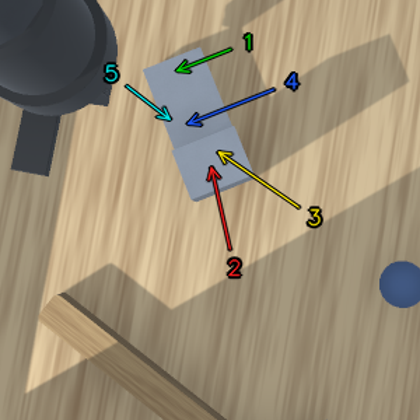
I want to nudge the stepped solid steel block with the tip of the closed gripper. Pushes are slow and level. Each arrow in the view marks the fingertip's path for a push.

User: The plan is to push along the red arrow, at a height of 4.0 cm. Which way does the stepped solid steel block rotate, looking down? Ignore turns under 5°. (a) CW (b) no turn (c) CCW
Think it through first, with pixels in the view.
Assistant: The push goes from (230, 249) to (211, 168).
In the view, it goes mostly up.
The center of mass is at (205, 143).
The push's line passes through the center of mass.
Pushing up, through the center of mass, slides it with almost no turn.
Answer: b
